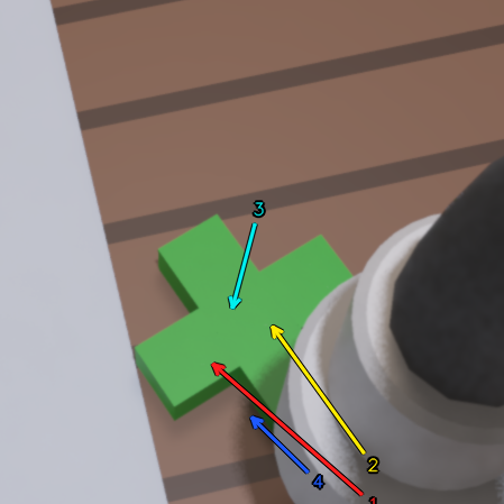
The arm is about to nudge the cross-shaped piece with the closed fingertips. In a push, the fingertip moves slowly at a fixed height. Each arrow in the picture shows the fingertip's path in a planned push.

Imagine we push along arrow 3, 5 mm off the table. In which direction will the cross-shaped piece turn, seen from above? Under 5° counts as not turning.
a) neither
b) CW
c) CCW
c
